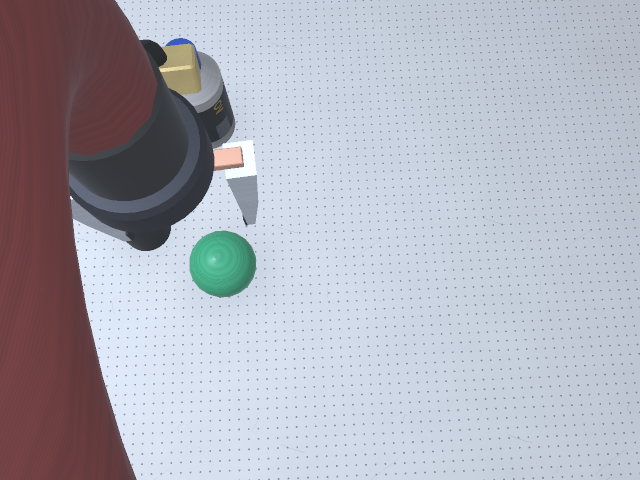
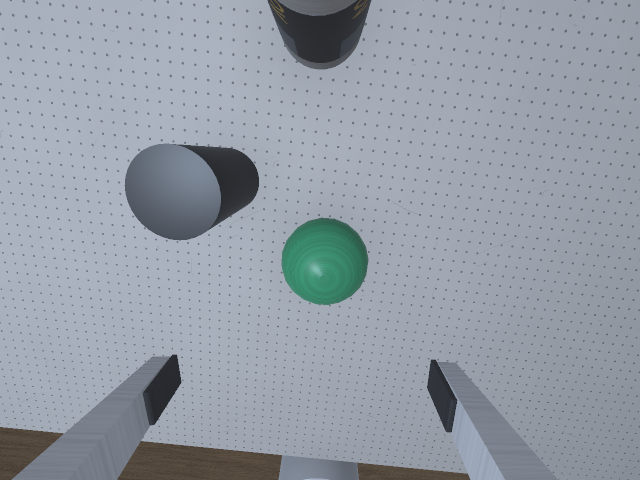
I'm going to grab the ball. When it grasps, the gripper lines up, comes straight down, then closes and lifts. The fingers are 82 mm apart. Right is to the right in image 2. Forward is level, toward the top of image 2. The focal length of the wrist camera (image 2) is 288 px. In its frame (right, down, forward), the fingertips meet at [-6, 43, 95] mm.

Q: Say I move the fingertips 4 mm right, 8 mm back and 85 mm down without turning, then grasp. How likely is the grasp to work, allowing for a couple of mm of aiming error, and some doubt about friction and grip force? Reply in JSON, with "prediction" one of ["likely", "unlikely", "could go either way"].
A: {"prediction": "unlikely"}

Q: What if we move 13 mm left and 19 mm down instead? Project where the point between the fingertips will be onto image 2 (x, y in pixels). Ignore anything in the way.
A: [272, 335]

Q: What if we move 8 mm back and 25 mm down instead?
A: [308, 344]

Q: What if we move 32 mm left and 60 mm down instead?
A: [251, 288]

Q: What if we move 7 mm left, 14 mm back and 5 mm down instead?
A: [285, 392]

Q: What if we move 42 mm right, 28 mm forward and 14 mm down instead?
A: [427, 274]

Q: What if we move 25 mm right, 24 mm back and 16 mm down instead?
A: [367, 392]

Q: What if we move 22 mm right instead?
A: [369, 371]
